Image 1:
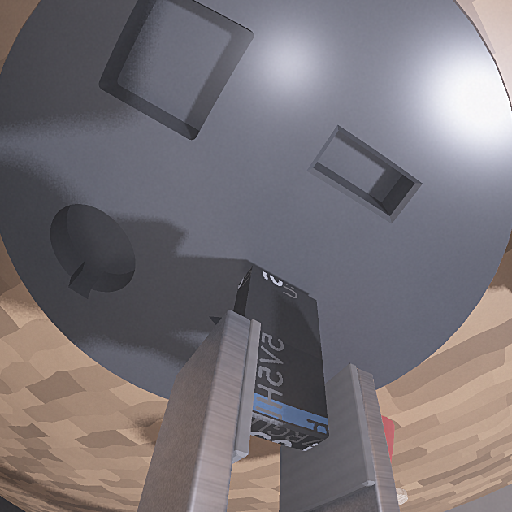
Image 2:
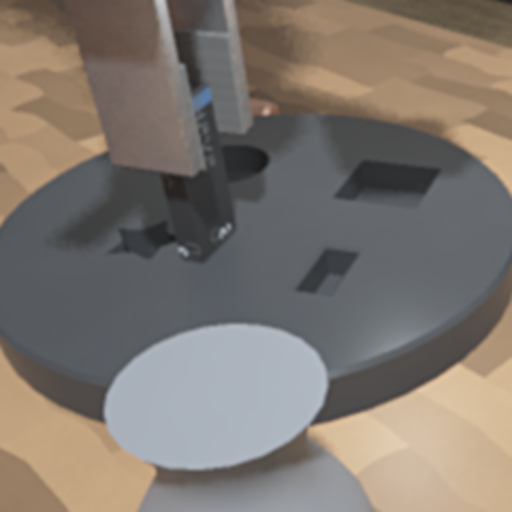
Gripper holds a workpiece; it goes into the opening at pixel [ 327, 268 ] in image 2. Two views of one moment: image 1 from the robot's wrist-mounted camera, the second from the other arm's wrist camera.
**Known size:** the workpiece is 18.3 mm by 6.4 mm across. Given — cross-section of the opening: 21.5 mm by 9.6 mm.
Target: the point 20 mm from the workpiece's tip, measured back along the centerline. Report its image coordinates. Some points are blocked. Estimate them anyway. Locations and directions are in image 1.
(275,351)
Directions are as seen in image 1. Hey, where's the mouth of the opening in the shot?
(367,177)
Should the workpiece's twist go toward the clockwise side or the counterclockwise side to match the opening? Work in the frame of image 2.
counterclockwise
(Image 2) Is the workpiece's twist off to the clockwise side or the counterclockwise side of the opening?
clockwise
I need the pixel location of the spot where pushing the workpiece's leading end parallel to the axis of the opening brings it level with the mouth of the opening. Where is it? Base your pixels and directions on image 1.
(278,286)
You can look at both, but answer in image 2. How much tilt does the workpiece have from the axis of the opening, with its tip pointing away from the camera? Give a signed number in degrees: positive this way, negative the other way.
0.1
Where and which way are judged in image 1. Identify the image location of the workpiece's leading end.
(278,291)
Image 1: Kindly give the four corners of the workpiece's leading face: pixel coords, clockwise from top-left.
(253,267), (313,299), (300,312), (242,282)
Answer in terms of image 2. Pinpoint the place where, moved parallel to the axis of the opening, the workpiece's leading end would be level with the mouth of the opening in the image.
(210,247)
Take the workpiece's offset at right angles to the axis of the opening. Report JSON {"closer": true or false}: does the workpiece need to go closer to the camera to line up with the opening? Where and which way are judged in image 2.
{"closer": true}
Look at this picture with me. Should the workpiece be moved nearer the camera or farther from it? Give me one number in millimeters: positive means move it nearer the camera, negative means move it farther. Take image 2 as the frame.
+18 mm
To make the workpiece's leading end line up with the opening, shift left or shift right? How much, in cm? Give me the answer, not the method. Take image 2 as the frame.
2.9 cm right
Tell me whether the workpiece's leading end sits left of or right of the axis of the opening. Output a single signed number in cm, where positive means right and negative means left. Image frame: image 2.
-2.9
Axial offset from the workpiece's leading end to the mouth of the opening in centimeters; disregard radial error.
0.2 cm
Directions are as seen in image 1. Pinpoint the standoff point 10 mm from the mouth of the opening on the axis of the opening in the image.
(377,194)
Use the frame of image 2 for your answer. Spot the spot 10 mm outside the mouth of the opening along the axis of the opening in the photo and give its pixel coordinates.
(323,233)
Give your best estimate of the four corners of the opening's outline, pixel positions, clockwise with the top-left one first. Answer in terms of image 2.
(325,244), (359,249), (328,293), (293,287)
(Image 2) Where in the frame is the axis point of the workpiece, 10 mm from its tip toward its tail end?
(201,206)
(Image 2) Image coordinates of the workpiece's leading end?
(209,240)
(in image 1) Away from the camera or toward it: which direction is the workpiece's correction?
Toward the camera.
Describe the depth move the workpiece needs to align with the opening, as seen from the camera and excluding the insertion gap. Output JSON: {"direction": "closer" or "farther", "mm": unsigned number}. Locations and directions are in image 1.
{"direction": "closer", "mm": 24}
